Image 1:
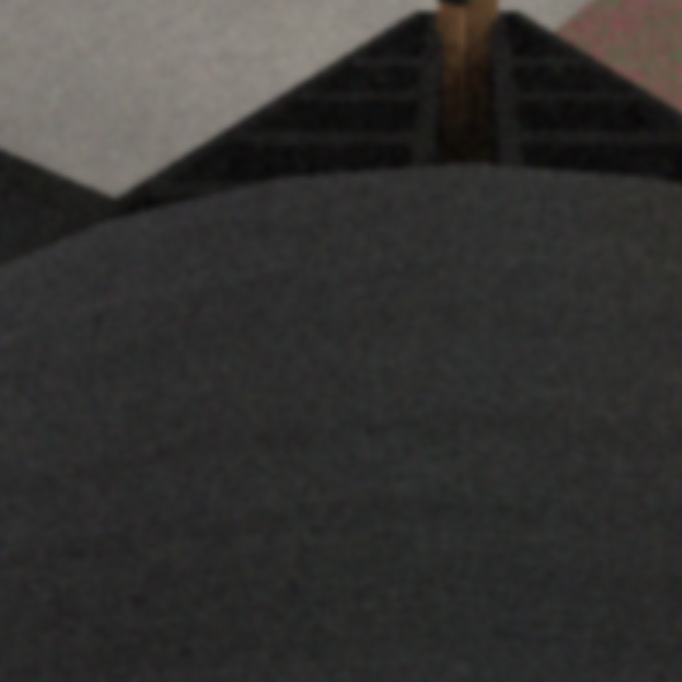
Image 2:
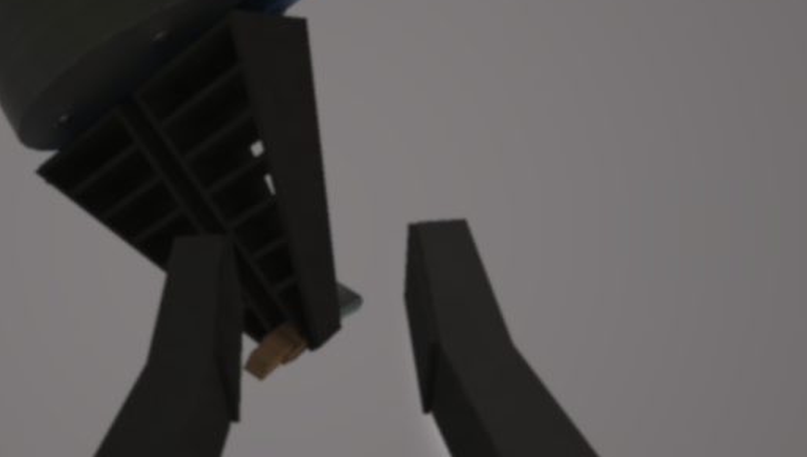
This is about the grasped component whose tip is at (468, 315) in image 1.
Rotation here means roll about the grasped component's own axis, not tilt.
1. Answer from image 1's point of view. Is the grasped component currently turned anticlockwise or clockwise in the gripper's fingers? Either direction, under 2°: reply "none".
Clockwise
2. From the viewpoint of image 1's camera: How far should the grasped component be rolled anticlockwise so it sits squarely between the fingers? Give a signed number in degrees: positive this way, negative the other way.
32
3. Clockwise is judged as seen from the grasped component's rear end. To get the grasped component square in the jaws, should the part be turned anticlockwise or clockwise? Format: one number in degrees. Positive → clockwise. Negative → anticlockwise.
-32
